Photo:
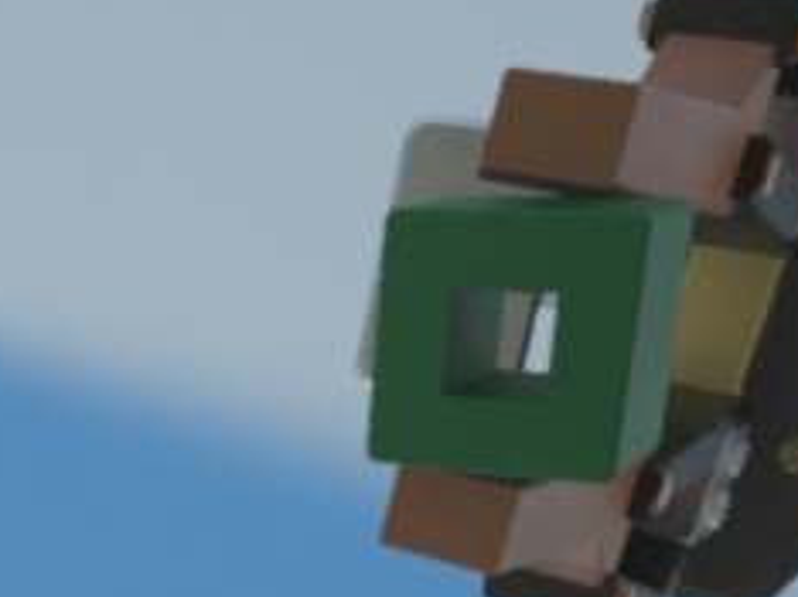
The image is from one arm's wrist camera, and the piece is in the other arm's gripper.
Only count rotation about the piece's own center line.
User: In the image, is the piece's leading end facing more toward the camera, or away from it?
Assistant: toward
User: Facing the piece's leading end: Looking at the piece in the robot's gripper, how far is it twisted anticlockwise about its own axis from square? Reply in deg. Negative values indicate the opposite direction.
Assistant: 8
